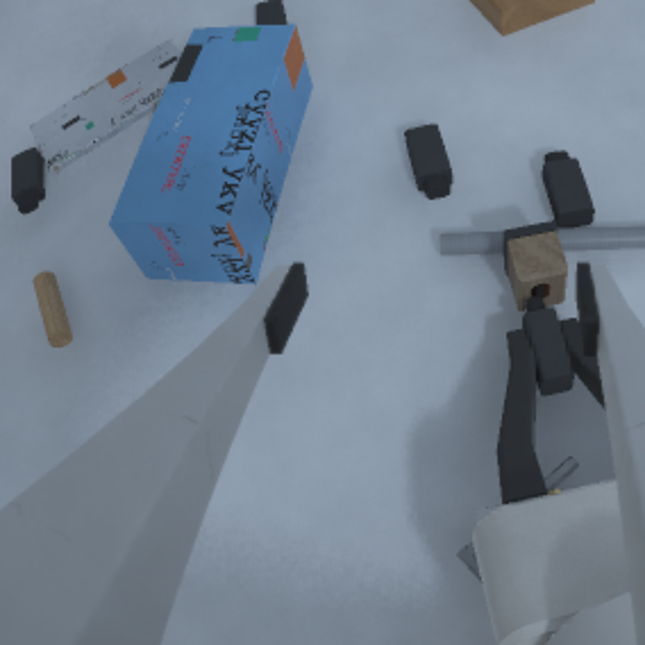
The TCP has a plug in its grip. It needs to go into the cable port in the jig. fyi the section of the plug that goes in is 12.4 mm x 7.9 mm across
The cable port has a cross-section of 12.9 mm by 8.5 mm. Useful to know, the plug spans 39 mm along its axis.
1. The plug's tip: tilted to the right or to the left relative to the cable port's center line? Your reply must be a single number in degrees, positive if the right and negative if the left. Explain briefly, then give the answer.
Tip at (533, 303)
30 mm back along its center line: (552, 366)
If it were straight, that would be at (552, 366)
The difference has a component of 0.0 px to the left
At about 2.48 px/mm, that's 0.0 / 2.48 = 0.0 mm
Its back end leans asin(0.0 / 30) = 0° that way
Answer: 0
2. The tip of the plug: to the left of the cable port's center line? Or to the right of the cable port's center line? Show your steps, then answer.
Tip at (533, 303), cable port at (540, 291)
Gap along the axis ≈ 2.6 mm
Pushed straight in, it lands at (532, 298)
Its miss has a component of 9.4 px to the left
Scale that way ≈ 2.38 px/mm
Offset = 9.4 / 2.38 = 3.9 mm
Answer: left
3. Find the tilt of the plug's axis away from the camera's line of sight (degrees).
62°
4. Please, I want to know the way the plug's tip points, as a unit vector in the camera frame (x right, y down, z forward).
[-0.23, -0.84, 0.49]
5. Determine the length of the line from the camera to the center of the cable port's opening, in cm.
32.9 cm
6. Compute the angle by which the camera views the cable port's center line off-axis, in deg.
61°
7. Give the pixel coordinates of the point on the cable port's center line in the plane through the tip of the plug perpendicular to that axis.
(541, 296)
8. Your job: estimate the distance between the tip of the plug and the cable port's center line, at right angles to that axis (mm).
5.2 mm
